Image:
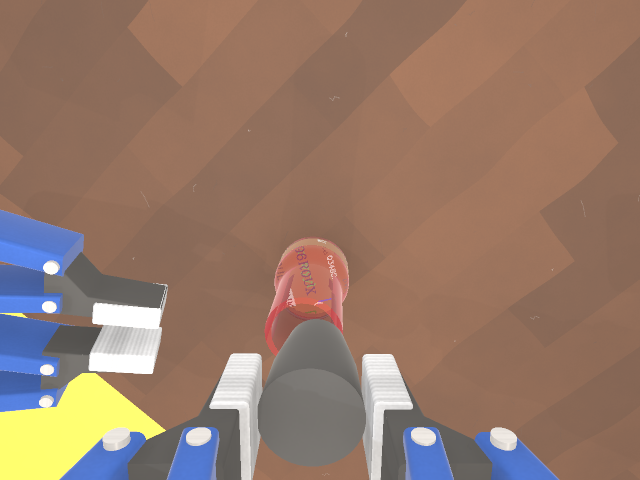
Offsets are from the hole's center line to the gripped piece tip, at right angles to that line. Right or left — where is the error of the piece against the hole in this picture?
Right
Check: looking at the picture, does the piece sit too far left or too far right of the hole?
Too far right
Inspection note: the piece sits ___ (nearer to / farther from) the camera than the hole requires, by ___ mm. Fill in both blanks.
Nearer to, 10.1 mm
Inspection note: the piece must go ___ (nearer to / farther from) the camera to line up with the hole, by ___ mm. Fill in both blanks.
Farther from, 10.1 mm
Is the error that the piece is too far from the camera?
No
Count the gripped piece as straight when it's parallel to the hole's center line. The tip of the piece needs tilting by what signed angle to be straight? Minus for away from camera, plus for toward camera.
+4°
